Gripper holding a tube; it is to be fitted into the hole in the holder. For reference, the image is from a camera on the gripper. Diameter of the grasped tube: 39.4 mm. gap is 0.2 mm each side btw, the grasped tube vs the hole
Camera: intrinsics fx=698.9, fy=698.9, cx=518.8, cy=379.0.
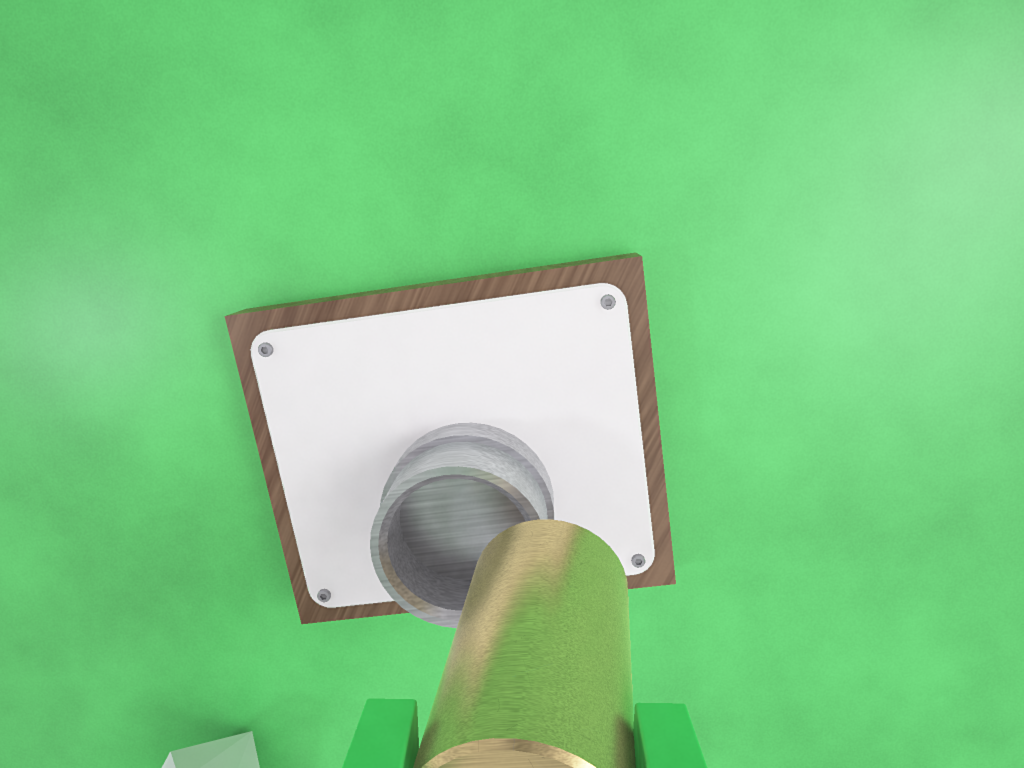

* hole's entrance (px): x=458, y=549
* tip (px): x=550, y=587
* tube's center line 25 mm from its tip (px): x=541, y=654
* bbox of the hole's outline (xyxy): [385, 481, 531, 614]
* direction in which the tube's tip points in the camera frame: [0.12, -0.32, 0.94]
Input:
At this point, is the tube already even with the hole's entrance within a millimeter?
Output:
no
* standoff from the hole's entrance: 11.4 mm
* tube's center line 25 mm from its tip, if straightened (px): x=550, y=647
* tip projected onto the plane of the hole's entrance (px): x=550, y=565
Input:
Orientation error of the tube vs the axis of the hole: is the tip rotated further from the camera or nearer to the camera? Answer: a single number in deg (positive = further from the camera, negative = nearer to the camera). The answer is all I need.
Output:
-4.9
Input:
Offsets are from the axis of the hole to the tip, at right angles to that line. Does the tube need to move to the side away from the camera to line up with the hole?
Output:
No
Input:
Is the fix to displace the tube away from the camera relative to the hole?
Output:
No
